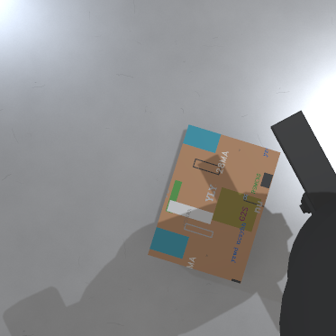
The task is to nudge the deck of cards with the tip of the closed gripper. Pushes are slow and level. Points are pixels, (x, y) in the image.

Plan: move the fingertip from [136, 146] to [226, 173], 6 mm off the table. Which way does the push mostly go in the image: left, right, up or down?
right

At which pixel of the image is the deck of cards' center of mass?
[216, 201]

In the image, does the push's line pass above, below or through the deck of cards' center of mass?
Above it

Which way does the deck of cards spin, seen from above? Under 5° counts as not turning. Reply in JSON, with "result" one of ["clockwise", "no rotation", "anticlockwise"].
{"result": "clockwise"}
